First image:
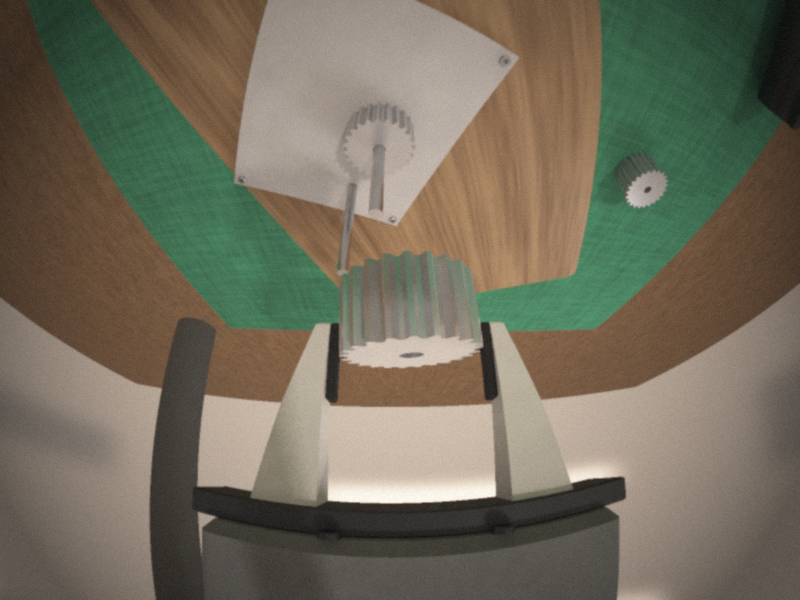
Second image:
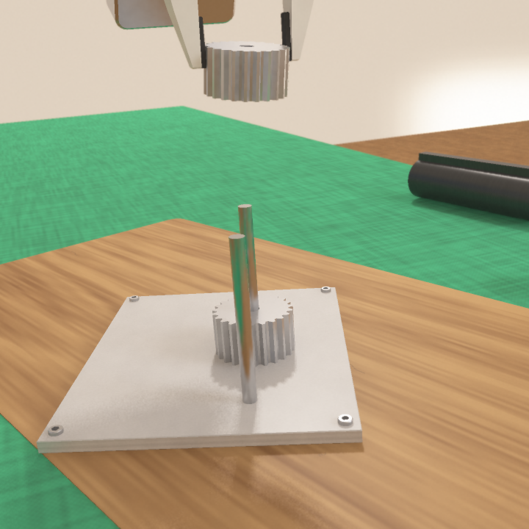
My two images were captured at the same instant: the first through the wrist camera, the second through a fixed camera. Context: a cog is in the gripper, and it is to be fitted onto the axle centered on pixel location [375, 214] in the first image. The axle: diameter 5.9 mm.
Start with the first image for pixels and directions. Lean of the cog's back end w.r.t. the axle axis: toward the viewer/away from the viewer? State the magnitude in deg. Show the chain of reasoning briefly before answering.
If it were straight, the cog would be seen about 58° from end-on
It's seen about 65° from end-on
Its back end leans 65 - 58 = 7° away from the viewer, so its leading end points toward the viewer
Answer: 7° away
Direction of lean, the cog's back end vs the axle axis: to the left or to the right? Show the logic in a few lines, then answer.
Leading end at [406, 284]
10 mm back along its center line: [409, 319]
If it were straight, that would be at [407, 317]
The difference has a component of 1.9 px to the right
At about 3.84 px/mm, that's 1.9 / 3.84 = 0.5 mm
Its back end leans asin(0.5 / 10) = 3° that way, so its leading end points to the left
Answer: right
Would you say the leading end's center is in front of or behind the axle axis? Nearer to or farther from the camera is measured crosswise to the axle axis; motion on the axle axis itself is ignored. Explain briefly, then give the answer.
The first image: leading end at [406, 284], axle at [375, 214]
The second image: leading end at [245, 93], axle at [244, 205]
Let g be the gap along the axis, d the offset away from the first image's camera, and s the offset to the right in the first image
s ≈ 10.2 mm
In the first image it looks 18.6 mm out along the axis: 0.71 g + 0.71 d - 0.04 s = 18.6
In the second image it looks 47.9 mm out along the axis: 0.97 g - 0.22 d + 0.08 s = 47.9
Solving: g = 44.5 mm, d = -17.7 mm
Answer: in front
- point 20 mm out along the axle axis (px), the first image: [373, 253]
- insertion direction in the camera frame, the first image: [-0.01, -0.87, 0.49]
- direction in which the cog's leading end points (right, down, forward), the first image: [-0.05, -0.93, 0.37]
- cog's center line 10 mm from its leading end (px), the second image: [246, 69]
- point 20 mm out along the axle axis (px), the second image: [241, 158]
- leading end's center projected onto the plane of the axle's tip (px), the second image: [252, 194]
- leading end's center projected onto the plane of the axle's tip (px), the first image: [403, 180]
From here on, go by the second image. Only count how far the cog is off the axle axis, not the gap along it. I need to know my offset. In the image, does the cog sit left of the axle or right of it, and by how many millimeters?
Right of it, 3.9 mm
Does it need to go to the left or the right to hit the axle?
left
